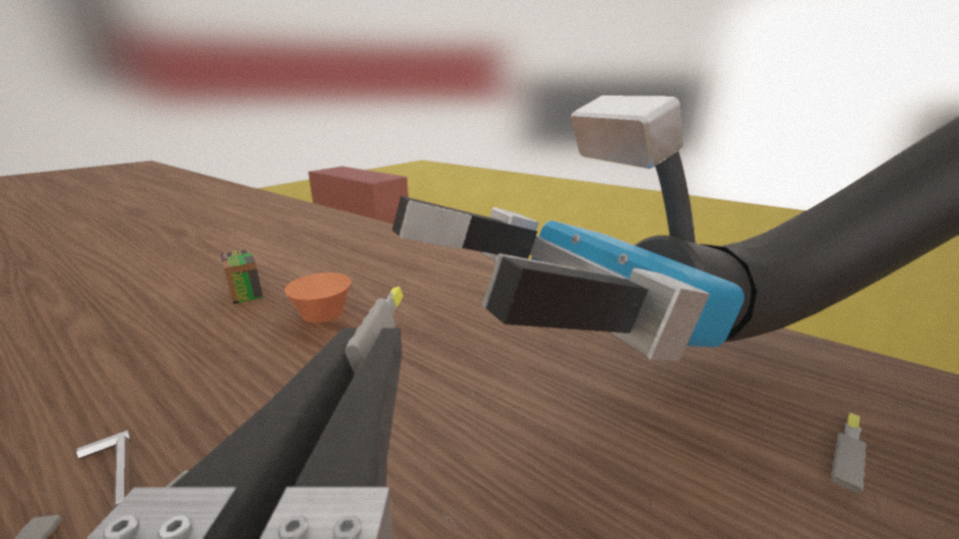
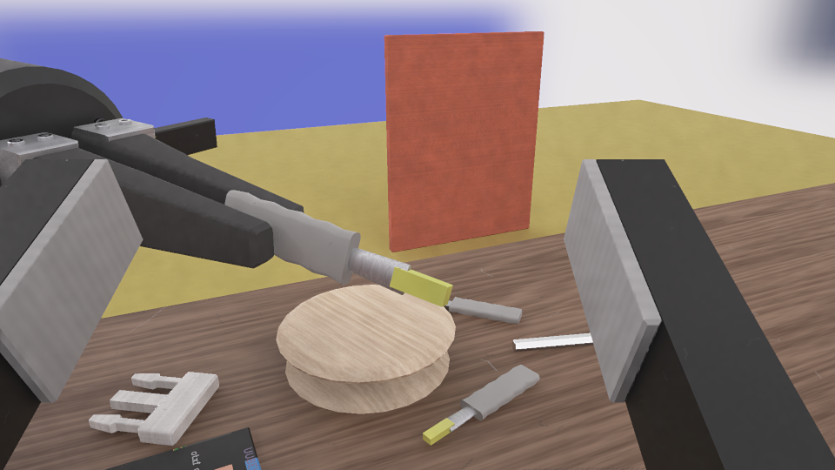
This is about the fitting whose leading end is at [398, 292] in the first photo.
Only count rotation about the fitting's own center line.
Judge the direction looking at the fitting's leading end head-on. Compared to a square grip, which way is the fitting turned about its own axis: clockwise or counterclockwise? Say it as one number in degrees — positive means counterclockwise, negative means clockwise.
-17

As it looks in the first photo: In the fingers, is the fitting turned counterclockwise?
Yes

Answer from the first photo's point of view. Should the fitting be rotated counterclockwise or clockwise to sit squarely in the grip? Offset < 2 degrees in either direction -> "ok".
Clockwise
